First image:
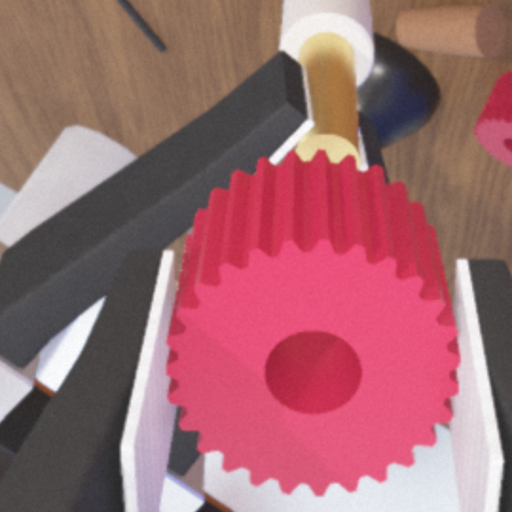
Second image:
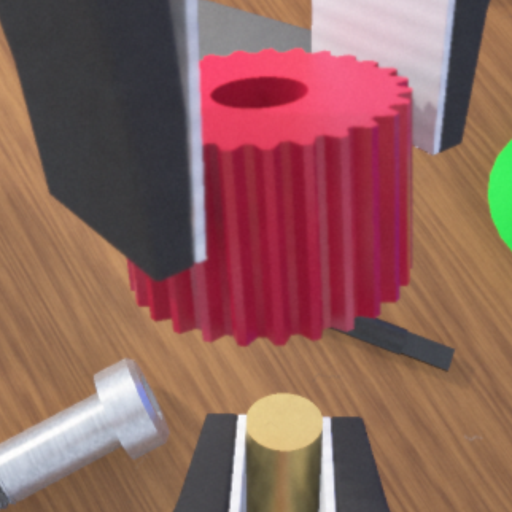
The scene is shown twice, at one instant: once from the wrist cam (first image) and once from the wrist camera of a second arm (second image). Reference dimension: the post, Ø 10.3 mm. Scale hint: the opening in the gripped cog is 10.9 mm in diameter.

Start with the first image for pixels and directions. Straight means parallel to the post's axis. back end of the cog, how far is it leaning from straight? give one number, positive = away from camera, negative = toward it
-7°
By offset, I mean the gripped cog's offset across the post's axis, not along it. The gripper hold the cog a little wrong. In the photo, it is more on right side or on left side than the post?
Left side
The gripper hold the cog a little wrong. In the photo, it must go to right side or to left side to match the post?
Right side
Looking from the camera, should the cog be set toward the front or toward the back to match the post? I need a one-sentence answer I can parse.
It should be set toward the back.
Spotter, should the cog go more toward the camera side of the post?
No
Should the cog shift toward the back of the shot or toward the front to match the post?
Toward the back
